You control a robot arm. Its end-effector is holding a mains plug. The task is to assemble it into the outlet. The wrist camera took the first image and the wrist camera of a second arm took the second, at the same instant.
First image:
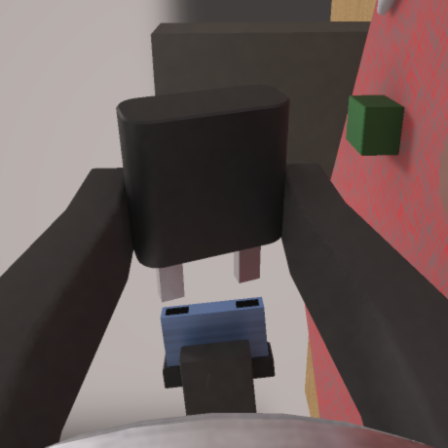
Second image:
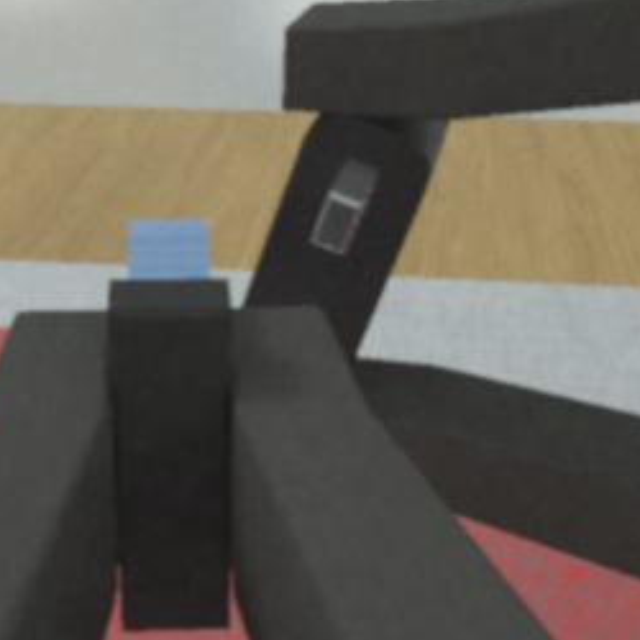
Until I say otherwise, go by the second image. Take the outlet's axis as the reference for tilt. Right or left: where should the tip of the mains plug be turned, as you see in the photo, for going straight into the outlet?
right

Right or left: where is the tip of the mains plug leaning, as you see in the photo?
left

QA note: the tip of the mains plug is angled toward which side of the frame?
Left

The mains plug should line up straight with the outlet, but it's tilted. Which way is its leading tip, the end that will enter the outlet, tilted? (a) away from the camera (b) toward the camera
b

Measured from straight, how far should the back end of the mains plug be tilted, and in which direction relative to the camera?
6.5°, toward the camera

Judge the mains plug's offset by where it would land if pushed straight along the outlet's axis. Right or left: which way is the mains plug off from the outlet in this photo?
It's off to the right.

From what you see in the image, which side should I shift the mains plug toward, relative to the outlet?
The left

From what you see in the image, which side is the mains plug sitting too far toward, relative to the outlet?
The right

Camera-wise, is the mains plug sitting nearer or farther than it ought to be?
farther
